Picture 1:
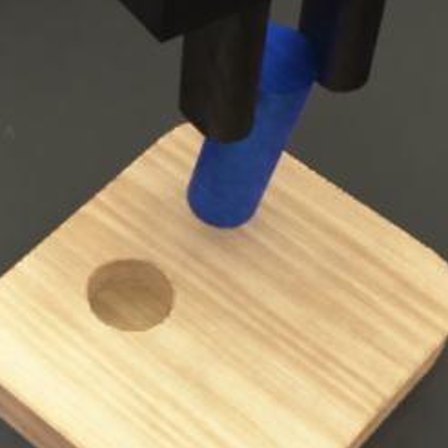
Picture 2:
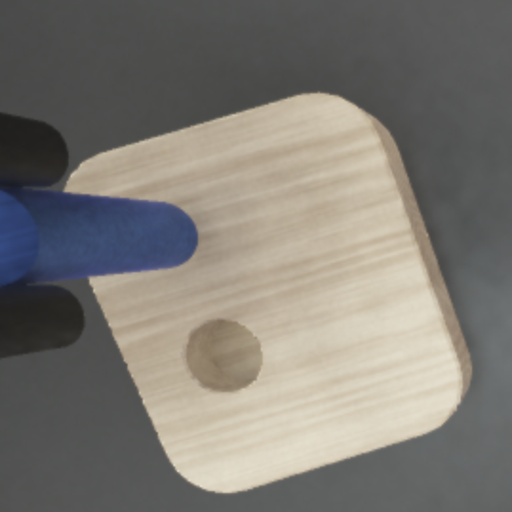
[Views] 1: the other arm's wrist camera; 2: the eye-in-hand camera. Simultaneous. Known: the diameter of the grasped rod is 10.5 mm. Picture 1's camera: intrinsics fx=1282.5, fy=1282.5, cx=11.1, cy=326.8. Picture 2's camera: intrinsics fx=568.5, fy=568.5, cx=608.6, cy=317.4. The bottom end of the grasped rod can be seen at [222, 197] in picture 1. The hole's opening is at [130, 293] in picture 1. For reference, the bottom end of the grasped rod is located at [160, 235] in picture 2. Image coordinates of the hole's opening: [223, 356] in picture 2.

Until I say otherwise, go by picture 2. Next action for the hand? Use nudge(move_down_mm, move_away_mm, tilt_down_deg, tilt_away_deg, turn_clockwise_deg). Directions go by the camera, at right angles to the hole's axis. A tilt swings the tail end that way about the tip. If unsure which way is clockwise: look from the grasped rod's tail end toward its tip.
nudge(20.6, -3.6, -2, 7, 0)
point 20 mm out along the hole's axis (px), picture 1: [143, 206]
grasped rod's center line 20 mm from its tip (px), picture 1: [253, 119]
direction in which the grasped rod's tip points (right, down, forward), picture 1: [-0.06, 0.42, 0.91]
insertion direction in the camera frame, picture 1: [0.00, 0.53, 0.85]
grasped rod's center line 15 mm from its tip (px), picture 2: [96, 235]
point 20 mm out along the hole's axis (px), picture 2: [131, 387]
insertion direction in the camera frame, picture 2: [-0.07, -0.13, 0.99]
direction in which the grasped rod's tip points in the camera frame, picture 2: [-0.20, -0.14, 0.97]
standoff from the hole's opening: 1.8 mm
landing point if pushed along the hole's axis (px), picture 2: [168, 235]
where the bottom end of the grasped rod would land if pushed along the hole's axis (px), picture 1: [220, 204]
